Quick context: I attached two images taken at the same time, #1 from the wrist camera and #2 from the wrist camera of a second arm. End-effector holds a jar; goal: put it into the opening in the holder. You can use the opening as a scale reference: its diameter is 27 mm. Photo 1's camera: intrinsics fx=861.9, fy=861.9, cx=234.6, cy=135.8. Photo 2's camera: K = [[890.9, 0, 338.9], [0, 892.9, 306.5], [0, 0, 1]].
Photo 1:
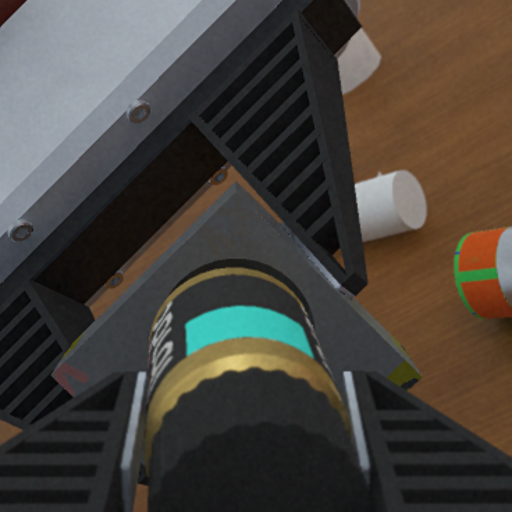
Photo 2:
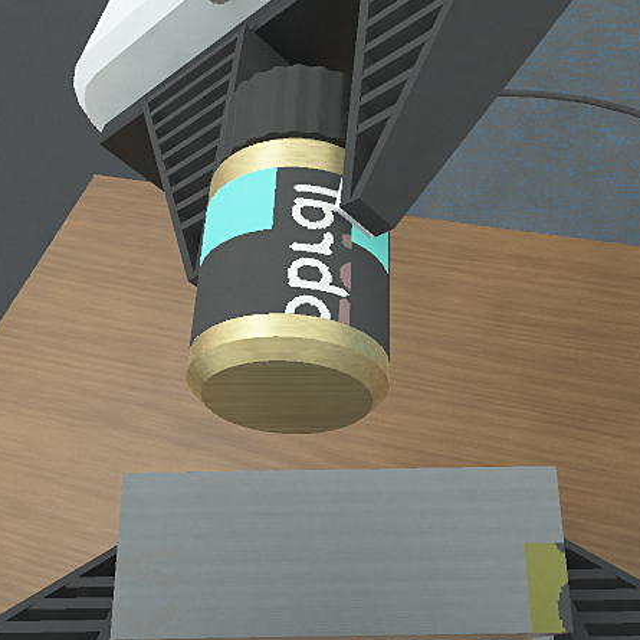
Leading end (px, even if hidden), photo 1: [230, 339]
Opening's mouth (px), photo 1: [235, 337]
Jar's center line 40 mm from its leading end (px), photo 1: [256, 497]
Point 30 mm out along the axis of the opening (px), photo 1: [235, 403]
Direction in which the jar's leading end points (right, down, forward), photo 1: [-0.08, -0.20, 0.98]
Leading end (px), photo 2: [287, 400]
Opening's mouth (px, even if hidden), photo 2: [301, 499]
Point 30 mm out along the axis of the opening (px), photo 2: [301, 272]
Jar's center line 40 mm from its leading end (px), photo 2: [302, 149]
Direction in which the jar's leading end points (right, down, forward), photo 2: [-0.03, 0.86, -0.51]
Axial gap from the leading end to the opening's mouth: 1.16 cm
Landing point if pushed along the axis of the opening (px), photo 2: [286, 495]
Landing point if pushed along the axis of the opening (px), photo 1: [231, 319]
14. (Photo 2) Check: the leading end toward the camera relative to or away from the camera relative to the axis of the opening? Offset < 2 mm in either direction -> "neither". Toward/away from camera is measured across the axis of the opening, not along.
Toward
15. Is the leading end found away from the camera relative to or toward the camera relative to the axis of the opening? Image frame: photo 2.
Toward
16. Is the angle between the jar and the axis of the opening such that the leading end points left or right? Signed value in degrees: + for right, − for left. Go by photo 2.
-3
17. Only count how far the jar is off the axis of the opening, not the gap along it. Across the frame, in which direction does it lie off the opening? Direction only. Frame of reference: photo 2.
left
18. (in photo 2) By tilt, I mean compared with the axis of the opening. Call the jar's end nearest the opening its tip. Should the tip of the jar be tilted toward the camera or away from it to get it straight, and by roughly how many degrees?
Away from the camera, 9°
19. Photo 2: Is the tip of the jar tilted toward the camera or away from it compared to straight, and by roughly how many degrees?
Toward the camera, 9°
